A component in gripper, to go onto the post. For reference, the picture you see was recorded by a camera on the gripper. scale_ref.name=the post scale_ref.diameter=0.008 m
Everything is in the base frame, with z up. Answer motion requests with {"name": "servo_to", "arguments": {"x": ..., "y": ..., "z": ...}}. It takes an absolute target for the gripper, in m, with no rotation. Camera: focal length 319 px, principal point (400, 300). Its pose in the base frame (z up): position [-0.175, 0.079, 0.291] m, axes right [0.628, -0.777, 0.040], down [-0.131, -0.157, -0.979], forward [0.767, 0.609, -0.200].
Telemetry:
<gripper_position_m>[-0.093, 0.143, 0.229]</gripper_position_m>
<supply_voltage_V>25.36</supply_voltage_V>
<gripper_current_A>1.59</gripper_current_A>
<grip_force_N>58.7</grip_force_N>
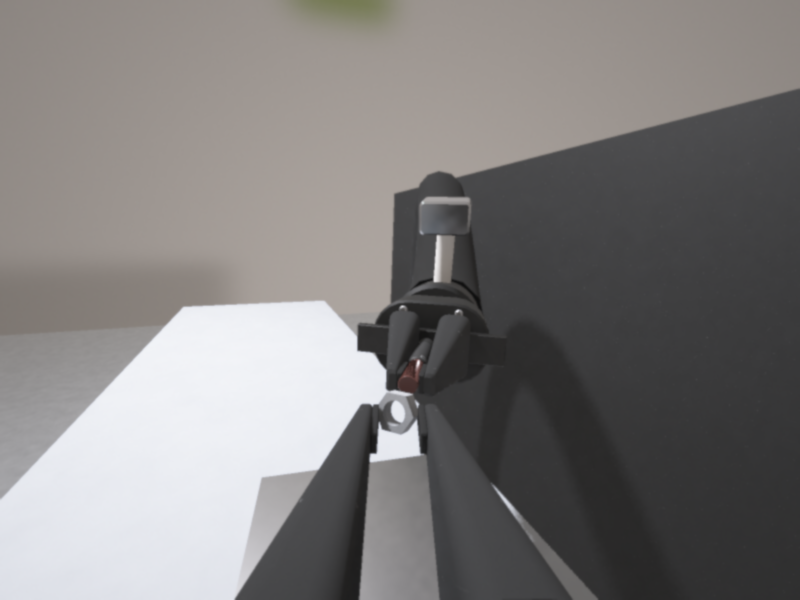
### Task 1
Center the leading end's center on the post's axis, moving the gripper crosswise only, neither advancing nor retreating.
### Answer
{"name": "servo_to", "arguments": {"x": -0.093, "y": 0.143, "z": 0.235}}
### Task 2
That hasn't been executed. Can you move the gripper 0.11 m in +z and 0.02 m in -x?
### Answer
{"name": "servo_to", "arguments": {"x": -0.113, "y": 0.143, "z": 0.339}}
